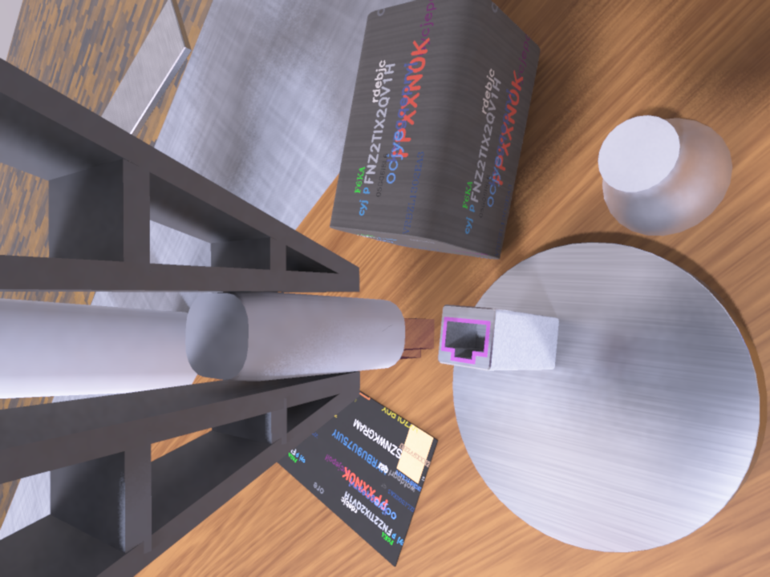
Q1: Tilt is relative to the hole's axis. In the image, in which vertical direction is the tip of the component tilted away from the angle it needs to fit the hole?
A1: Up

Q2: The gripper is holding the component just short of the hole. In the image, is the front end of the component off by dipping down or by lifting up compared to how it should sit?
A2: up

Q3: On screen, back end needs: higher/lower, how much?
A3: Higher, 2.6°

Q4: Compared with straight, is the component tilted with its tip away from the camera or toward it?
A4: It's tilted with its tip away from the camera.

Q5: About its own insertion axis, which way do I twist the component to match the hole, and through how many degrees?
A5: Clockwise, through 3.5 degrees.
